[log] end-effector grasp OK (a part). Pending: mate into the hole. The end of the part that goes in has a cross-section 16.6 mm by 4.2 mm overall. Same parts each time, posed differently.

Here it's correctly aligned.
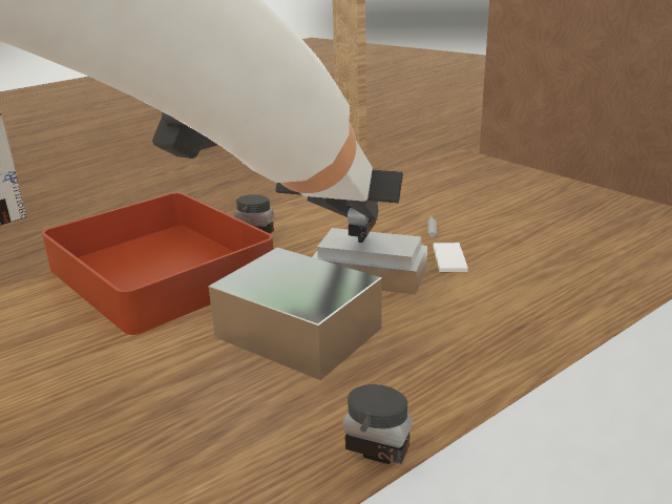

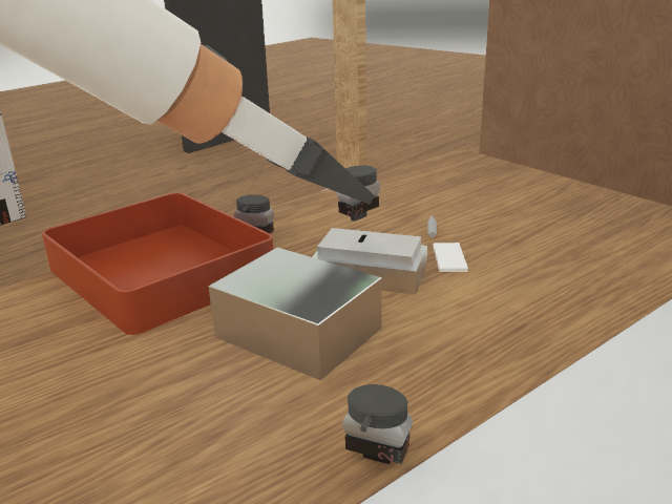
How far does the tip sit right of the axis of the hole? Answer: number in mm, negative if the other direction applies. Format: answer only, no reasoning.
-3.0

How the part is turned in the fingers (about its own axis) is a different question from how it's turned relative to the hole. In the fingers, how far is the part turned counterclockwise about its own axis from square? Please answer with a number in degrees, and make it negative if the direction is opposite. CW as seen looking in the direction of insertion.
+11

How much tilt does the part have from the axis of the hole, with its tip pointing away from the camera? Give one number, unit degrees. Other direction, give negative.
0

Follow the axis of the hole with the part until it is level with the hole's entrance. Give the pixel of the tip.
(359, 239)

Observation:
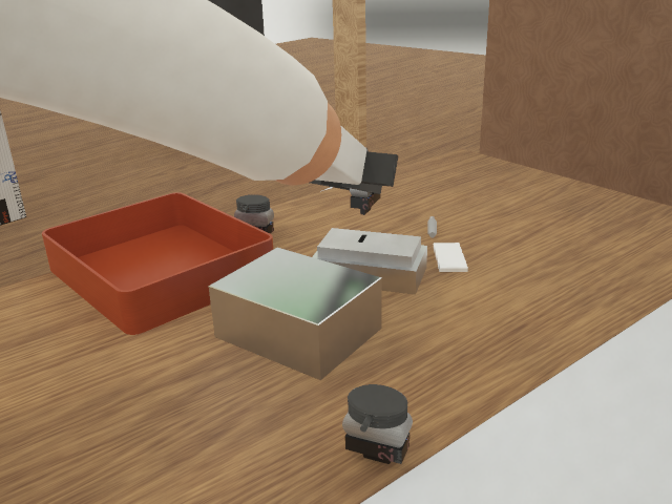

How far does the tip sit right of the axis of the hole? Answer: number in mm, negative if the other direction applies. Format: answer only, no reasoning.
+3.1

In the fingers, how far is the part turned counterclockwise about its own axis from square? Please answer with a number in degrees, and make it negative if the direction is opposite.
0

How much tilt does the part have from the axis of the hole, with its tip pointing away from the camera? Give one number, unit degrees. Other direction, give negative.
-3

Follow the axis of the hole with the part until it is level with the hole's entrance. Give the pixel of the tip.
(365, 238)

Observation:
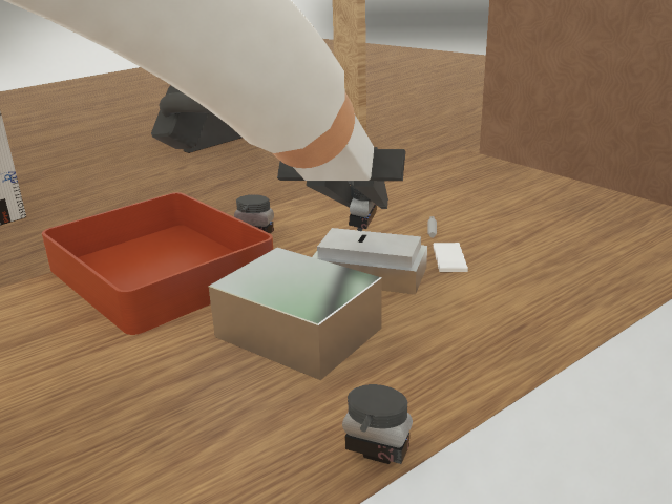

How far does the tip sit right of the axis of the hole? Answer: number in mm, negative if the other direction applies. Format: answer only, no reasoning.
-0.5

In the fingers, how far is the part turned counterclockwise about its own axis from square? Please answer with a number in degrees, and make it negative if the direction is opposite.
-1

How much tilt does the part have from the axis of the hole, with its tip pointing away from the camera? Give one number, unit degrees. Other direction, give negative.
+6

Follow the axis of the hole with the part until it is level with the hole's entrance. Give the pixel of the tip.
(361, 239)

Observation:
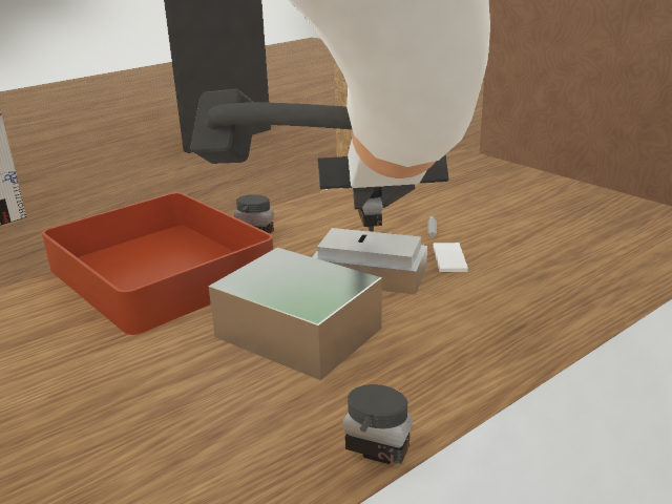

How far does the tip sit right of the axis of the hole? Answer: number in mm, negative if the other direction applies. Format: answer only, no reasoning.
+6.7

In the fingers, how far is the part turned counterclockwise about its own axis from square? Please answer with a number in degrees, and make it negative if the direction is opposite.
0

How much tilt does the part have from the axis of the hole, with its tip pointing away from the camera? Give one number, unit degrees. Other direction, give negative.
0

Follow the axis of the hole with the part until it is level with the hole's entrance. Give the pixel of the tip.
(370, 238)

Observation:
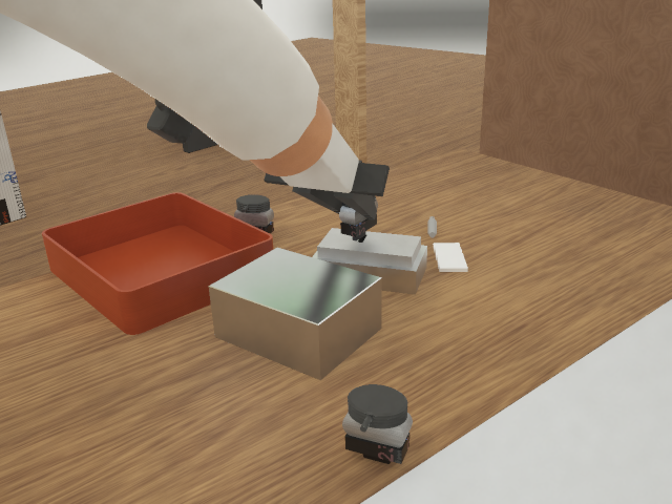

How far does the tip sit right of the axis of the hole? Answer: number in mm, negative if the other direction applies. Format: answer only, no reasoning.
-2.9

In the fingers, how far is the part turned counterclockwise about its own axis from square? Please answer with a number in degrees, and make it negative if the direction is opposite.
-11

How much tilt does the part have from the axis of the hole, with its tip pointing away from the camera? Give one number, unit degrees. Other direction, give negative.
0

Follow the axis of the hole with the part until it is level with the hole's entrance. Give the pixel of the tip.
(359, 241)

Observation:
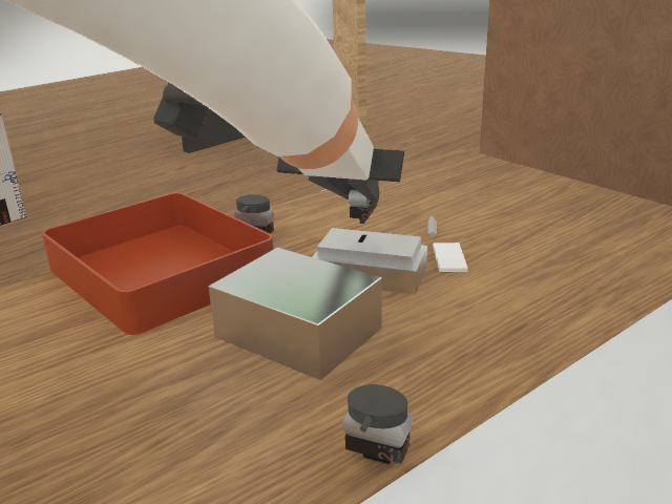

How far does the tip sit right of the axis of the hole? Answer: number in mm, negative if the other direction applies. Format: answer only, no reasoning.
+1.6

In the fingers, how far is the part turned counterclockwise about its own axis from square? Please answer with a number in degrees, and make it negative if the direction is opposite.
0

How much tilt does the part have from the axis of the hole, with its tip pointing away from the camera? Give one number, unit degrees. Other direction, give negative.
0

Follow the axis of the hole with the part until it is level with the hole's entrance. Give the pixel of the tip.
(364, 235)

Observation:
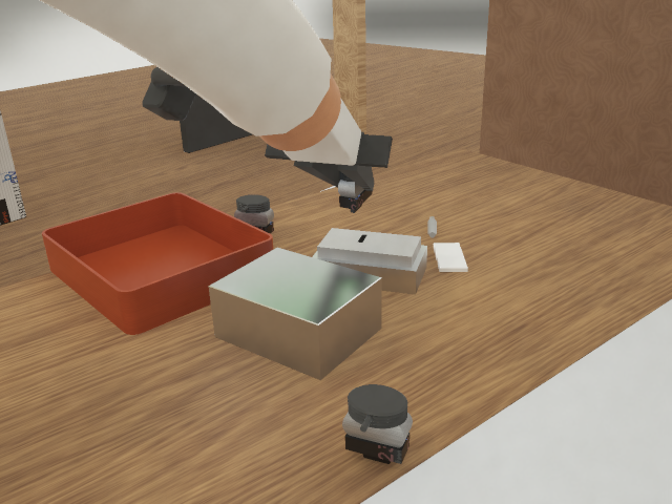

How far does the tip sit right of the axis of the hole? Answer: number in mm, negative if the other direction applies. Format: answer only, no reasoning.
-5.0

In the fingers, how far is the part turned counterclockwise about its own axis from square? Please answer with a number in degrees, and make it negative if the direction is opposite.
-7

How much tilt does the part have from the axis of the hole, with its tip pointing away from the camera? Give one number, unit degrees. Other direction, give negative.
+5

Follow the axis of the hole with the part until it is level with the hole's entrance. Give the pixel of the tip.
(356, 235)
